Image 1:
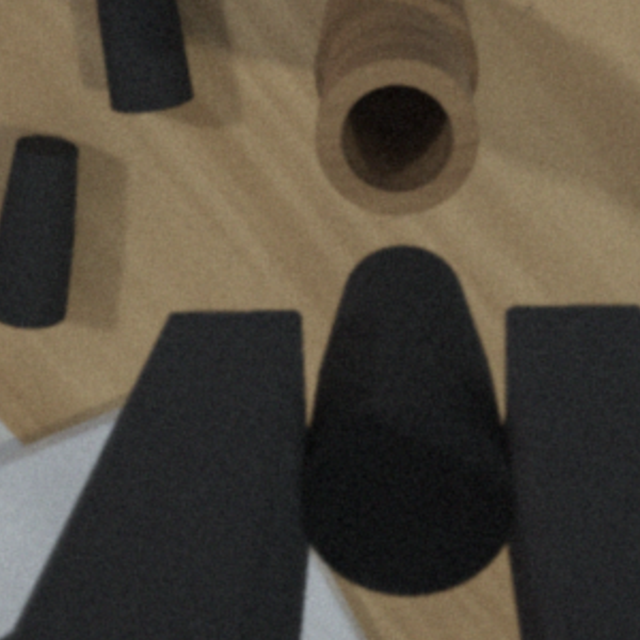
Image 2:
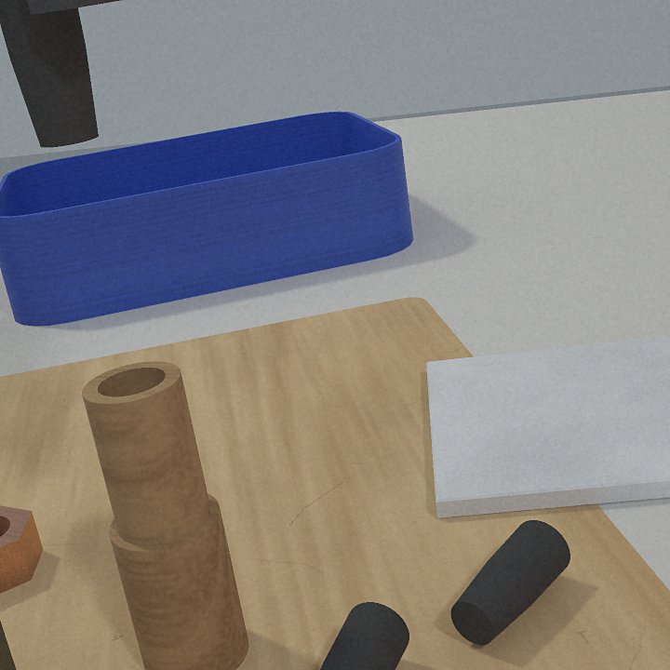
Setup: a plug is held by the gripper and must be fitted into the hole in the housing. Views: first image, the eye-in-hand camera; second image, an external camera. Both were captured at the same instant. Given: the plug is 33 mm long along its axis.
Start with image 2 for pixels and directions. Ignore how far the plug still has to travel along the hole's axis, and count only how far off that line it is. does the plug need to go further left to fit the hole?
no
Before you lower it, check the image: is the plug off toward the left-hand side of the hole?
Yes
